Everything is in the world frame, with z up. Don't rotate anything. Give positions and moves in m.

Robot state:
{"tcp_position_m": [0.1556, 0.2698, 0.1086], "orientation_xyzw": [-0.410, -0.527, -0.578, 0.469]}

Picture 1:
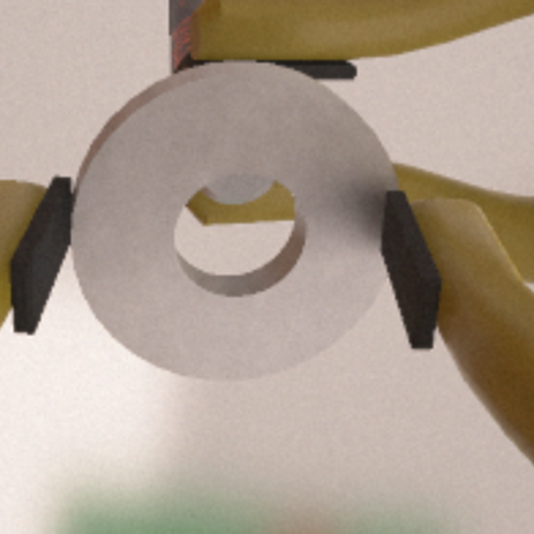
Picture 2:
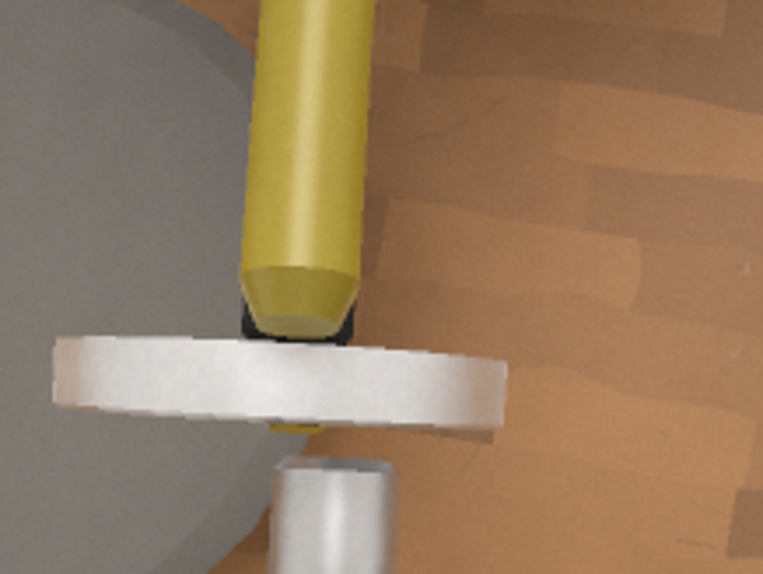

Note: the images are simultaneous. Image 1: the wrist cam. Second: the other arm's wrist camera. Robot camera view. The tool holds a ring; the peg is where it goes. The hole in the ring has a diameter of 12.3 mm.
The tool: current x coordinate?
0.1556 m

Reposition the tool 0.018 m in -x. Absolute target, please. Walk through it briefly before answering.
Now at [0.1556, 0.2698, 0.1086]
Move by [-0.0180, 0.0000, 0.0000]
x: 0.1556 - 0.0180 = 0.1376
y: 0.2698 + 0.0000 = 0.2698
z: 0.1086 + 0.0000 = 0.1086
Answer: [0.1376, 0.2698, 0.1086]
